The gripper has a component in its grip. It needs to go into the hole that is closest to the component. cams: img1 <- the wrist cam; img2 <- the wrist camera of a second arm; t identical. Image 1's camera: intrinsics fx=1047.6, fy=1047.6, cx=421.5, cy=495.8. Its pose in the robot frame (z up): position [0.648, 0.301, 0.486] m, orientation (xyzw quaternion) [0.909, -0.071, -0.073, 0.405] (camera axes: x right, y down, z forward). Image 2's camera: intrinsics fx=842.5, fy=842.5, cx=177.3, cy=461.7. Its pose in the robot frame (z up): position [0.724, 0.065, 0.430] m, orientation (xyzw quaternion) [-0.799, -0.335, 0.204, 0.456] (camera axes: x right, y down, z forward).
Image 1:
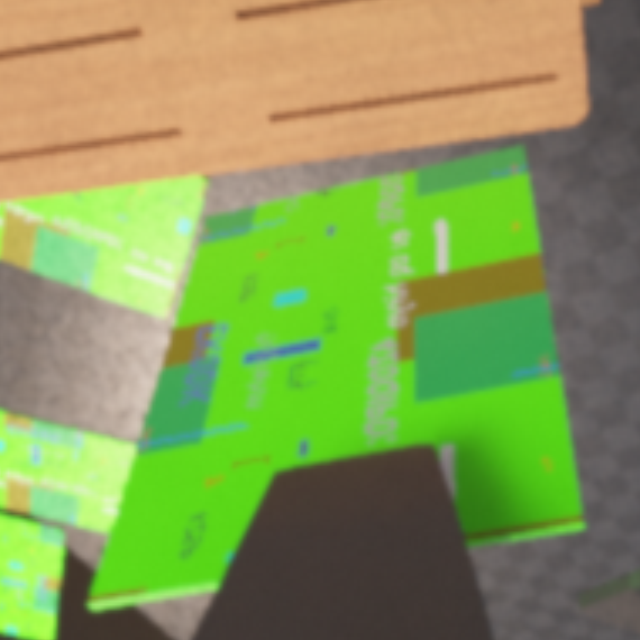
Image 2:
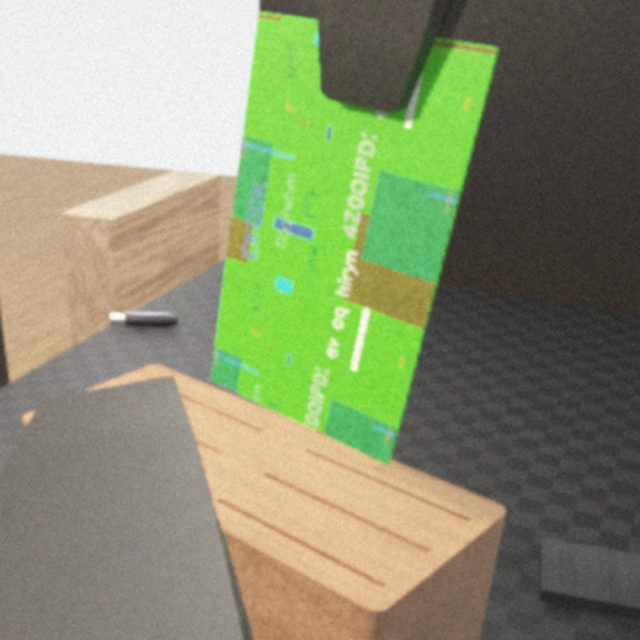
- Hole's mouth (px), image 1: [408, 98]
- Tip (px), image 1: [361, 183]
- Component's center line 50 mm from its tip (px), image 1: [345, 364]
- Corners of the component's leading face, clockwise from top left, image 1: [214, 214], [514, 146], [515, 152], [215, 218]
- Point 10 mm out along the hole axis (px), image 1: [404, 125]
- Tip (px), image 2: [293, 419]
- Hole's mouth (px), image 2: [295, 539]
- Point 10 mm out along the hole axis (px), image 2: [297, 507]
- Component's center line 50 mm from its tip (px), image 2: [332, 215]
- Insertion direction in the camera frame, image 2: [0.02, 0.87, 0.50]
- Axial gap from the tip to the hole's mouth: 32.1 mm
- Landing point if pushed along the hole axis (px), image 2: [287, 528]
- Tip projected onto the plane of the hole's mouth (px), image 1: [381, 88]
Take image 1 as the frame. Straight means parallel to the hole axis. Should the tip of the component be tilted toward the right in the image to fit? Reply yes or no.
yes
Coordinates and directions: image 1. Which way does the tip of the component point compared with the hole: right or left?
Left
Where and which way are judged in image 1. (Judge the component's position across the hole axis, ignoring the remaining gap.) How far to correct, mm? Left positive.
-5.3 mm
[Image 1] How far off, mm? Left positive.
5.3 mm
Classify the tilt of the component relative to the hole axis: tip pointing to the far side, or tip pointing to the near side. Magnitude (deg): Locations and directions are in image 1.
Far side, 5.8 degrees
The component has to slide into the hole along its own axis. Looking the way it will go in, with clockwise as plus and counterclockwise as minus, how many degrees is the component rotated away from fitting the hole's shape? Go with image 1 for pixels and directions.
-2.6°
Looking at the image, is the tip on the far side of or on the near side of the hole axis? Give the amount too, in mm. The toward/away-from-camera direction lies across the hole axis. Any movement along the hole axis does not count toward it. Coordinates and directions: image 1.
Near side, 0.7 mm
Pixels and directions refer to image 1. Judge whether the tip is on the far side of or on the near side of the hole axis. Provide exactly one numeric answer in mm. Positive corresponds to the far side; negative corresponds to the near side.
-0.7
